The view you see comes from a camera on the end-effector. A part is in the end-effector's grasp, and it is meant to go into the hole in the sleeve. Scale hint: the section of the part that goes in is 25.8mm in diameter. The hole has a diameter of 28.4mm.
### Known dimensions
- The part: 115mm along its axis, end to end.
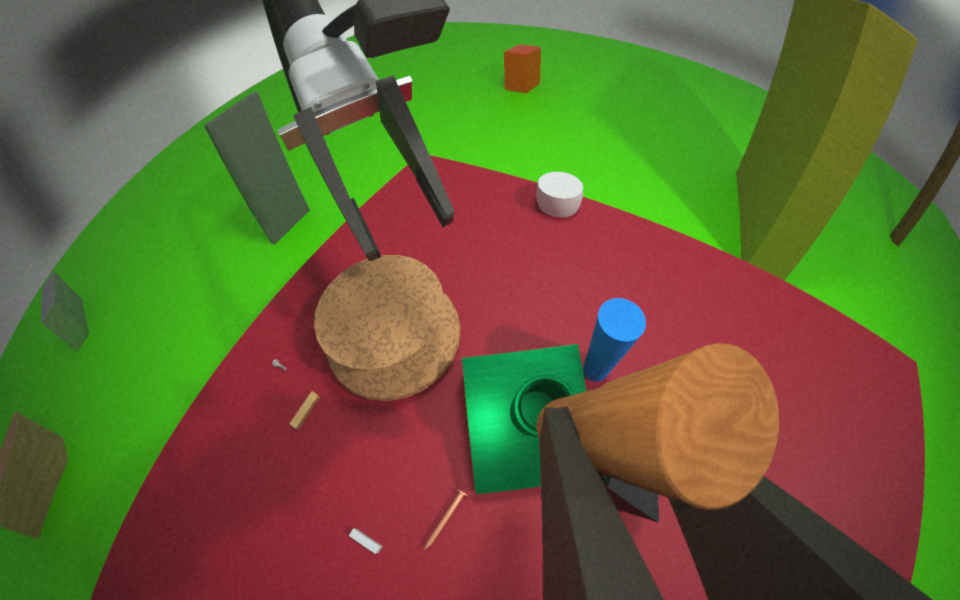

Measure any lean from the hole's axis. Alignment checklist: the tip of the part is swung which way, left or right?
left
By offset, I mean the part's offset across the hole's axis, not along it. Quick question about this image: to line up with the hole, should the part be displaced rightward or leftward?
It should be displaced leftward.
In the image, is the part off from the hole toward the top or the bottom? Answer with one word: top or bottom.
bottom
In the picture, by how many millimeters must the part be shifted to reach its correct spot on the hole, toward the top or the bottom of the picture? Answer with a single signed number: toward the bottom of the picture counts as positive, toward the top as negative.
-12.8 mm
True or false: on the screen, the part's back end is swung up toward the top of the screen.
False
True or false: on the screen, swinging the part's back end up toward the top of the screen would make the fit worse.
False
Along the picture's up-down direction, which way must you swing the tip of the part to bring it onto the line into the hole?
Downward
